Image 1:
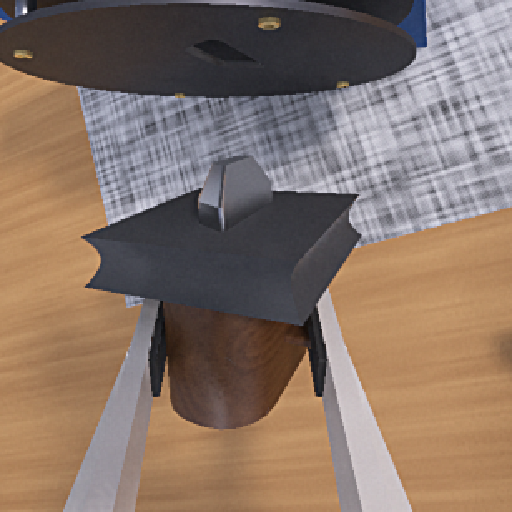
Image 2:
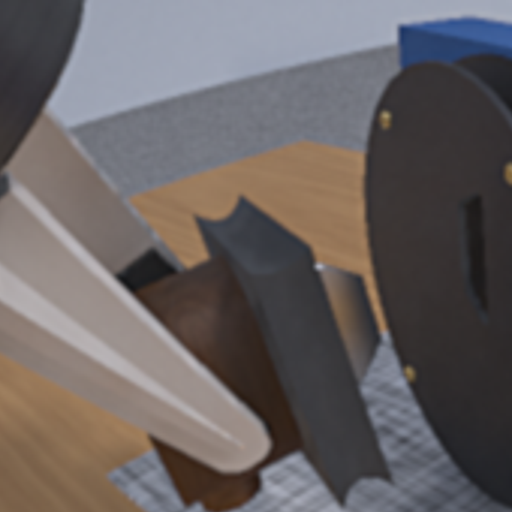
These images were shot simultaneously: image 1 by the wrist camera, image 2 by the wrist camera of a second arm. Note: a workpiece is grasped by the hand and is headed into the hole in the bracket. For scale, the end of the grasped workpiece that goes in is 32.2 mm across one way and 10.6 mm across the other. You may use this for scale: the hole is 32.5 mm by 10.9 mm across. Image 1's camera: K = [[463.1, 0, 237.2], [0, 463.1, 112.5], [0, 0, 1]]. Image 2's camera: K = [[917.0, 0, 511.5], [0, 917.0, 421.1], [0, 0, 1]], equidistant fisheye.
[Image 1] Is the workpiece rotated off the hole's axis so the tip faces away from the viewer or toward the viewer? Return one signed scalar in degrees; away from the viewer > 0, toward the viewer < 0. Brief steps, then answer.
If it were straight, the workpiece would be seen about 89° from end-on
It's seen about 98° from end-on
Its tail end leans 98 - 89 = 9° away from the viewer, so its tip points toward the viewer
Answer: -9

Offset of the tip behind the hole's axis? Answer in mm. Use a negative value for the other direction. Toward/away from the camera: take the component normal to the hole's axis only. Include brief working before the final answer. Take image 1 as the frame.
Image 1: tip at (230, 159), hole at (223, 57)
Image 2: tip at (368, 304), hole at (472, 254)
Let g be the gap along the axis, d the offset away from image 1's camera, and s the offset to the right in image 1
s ≈ 2.0 mm
In image 1 it looks 28.3 mm out along the axis: 0.97 g + 0.23 d = 28.3
In image 2 it looks 5.3 mm across the axis (down is positive): 0.66 d + 0.75 s = 5.3
Solving: g = 27.8 mm, d = 5.8 mm
Answer: 5.8

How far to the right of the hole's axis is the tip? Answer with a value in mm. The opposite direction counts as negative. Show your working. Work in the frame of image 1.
Tip at (230, 159), hole at (223, 57)
Gap along the axis ≈ 27.7 mm
Pushed straight in, it lands at (231, 61)
Its miss has a component of 7.2 px to the right
Scale that way ≈ 3.6 px/mm
Offset = 7.2 / 3.6 = 2.0 mm
Answer: 2.0
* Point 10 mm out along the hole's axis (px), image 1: (223, 93)
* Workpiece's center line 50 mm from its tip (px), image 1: (242, 335)
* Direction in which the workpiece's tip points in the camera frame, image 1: [-0.06, -1.00, -0.05]
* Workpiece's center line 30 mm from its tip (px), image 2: (252, 357)
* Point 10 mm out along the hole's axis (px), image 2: (435, 263)
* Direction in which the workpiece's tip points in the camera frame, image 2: [0.84, -0.43, 0.32]
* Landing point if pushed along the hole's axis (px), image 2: (472, 276)

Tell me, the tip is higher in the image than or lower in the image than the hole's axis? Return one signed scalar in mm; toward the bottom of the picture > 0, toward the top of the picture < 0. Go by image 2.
5.2

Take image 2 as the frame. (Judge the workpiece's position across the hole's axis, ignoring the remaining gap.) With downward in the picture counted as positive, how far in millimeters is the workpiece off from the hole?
+5.2 mm
